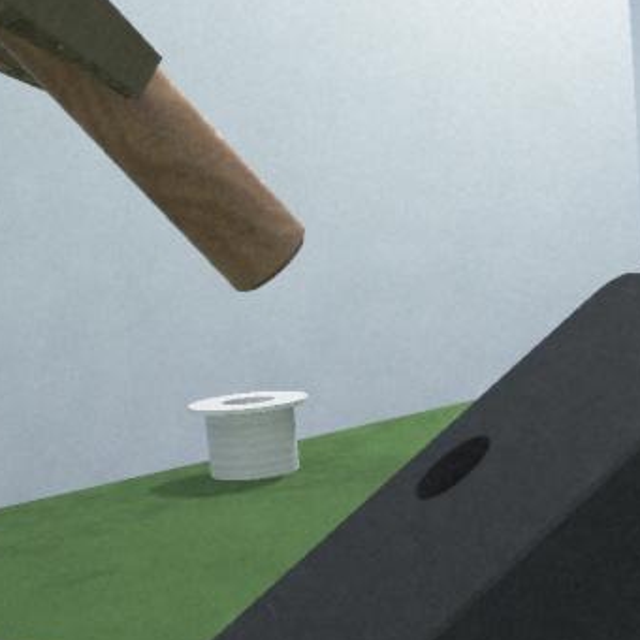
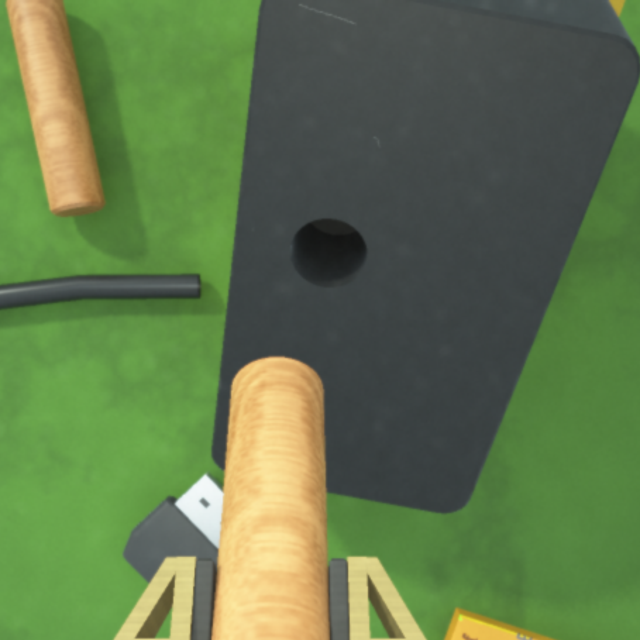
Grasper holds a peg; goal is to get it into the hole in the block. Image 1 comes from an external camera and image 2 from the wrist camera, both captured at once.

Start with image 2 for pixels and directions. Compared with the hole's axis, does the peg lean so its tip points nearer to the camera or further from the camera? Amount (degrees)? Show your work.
If it were straight, the peg would be seen about 39° from end-on
It's seen about 44° from end-on
Its back end leans 44 - 39 = 5° further from the camera, so its tip points nearer to the camera
Answer: 5 degrees nearer

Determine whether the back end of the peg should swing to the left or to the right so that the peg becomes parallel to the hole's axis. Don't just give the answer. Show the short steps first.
Tip at (277, 387)
30 mm back along its center line: (273, 558)
If it were straight, that would be at (244, 542)
The difference has a component of 31.5 px to the right
At about 8.36 px/mm, that's 31.5 / 8.36 = 3.8 mm
Its back end leans asin(3.8 / 30) = 7° that way, so its tip points to the left
Answer: left
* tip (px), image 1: (273, 262)
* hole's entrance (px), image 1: (452, 467)
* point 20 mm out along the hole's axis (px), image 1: (368, 365)
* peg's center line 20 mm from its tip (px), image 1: (177, 159)
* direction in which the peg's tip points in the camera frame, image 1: [0.63, 0.66, 0.41]
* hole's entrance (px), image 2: (328, 254)
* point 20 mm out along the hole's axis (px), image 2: (317, 315)
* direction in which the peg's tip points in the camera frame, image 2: [0.00, -0.72, 0.70]
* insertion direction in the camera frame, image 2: [0.11, -0.65, 0.75]
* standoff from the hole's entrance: 39.6 mm
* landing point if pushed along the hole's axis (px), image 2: (306, 251)
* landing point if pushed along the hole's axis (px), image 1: (442, 465)
